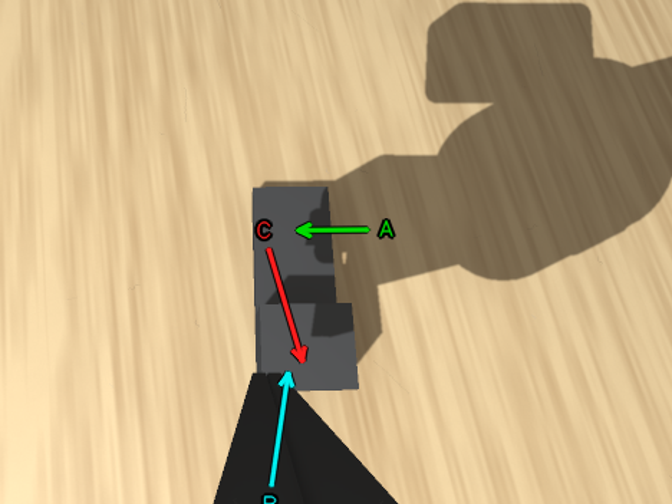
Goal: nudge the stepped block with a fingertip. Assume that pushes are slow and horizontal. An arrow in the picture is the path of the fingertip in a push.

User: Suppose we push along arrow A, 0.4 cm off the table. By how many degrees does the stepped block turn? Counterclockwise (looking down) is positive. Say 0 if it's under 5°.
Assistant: 20
